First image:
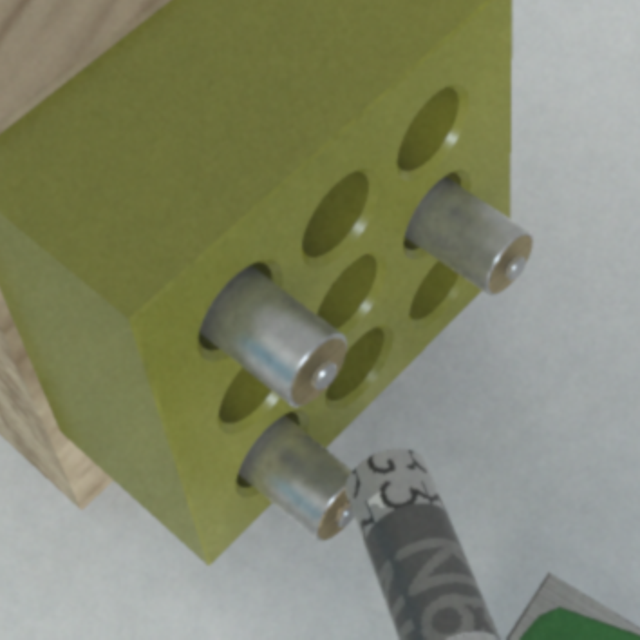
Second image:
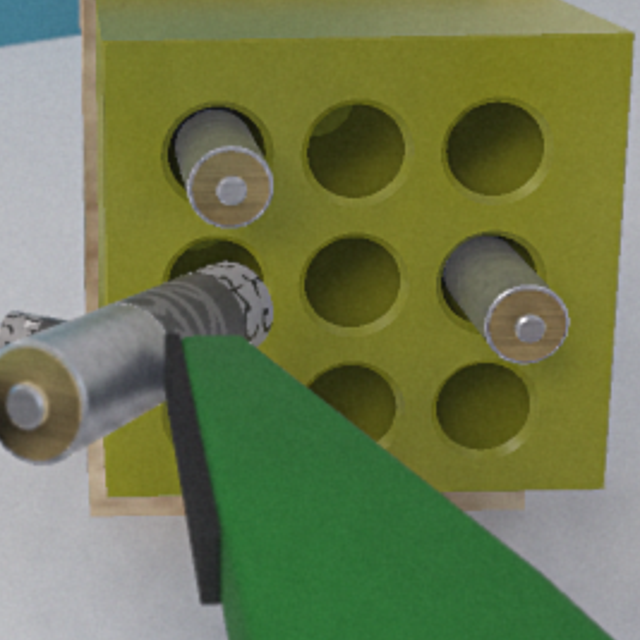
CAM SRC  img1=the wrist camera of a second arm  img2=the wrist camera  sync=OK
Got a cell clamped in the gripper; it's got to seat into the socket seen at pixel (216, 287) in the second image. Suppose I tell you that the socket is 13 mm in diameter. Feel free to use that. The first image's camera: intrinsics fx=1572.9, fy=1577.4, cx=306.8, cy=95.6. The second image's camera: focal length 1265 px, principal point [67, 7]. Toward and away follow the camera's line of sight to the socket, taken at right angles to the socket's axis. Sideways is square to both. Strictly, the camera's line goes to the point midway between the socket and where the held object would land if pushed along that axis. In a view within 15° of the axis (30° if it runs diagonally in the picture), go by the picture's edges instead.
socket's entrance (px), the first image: [258, 387]
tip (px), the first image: [385, 476]
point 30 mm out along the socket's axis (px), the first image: [428, 524]
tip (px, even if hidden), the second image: [230, 307]
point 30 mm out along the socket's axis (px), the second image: [249, 394]
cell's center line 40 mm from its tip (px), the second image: [55, 392]
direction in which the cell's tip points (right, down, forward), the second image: [0.49, 0.02, 0.87]
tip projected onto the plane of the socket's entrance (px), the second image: [206, 231]
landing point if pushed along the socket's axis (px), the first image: [243, 362]
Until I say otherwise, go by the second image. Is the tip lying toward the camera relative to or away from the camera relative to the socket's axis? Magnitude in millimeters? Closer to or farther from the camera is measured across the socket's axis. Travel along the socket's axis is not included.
toward, 8 mm
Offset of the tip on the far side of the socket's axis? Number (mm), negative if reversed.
-8
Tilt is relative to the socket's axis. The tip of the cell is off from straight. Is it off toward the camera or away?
away
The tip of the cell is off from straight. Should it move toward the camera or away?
toward
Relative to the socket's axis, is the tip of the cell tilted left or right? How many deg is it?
right, 25°
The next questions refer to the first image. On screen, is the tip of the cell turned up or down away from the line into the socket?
up
